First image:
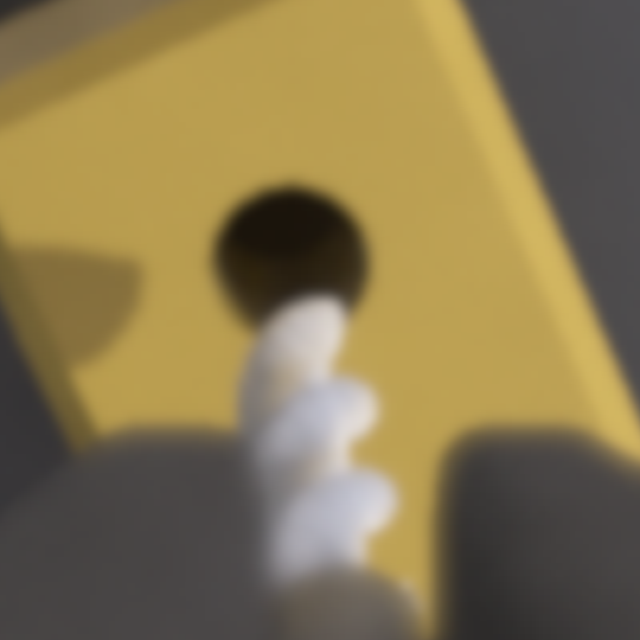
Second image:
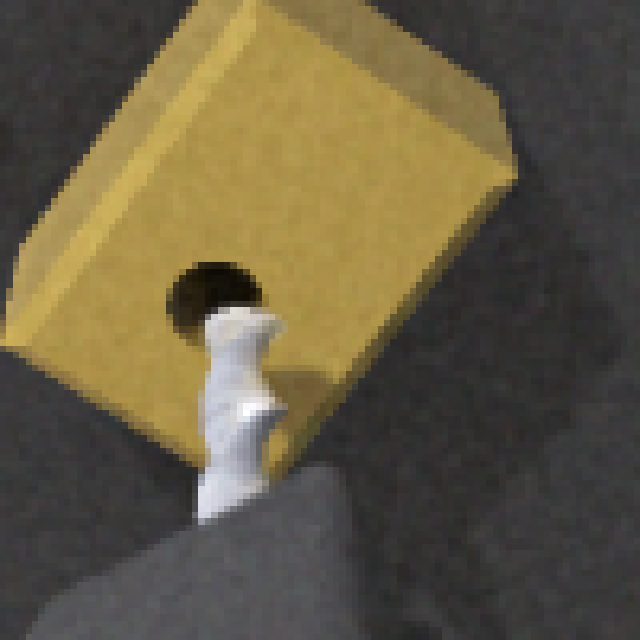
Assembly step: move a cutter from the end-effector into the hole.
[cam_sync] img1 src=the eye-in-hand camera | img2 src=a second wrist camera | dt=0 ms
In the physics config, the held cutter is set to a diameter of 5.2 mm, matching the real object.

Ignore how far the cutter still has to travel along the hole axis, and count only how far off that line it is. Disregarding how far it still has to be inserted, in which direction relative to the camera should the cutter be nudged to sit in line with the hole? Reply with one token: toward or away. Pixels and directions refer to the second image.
away
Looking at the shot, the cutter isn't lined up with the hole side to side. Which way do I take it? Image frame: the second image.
Left
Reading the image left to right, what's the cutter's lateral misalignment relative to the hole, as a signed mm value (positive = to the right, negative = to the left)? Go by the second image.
+2 mm
